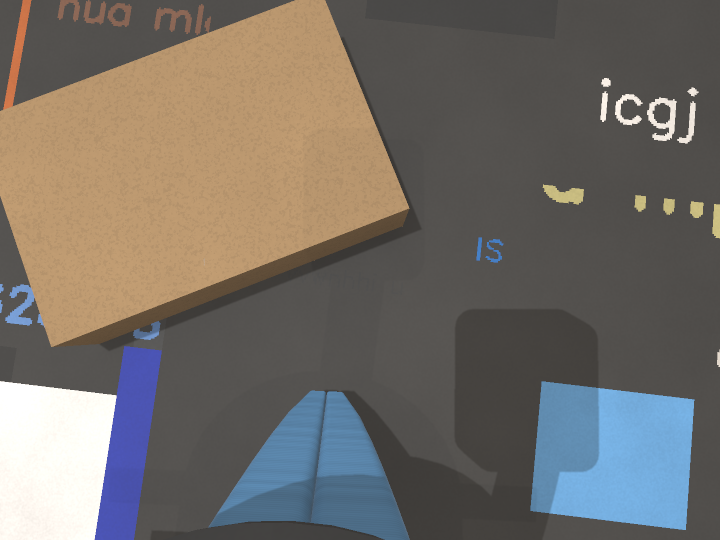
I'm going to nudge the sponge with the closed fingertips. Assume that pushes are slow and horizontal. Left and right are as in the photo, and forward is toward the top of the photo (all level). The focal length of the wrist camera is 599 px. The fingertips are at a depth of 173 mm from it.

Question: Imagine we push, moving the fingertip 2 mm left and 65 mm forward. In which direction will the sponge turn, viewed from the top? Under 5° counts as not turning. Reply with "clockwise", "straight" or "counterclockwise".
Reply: counterclockwise
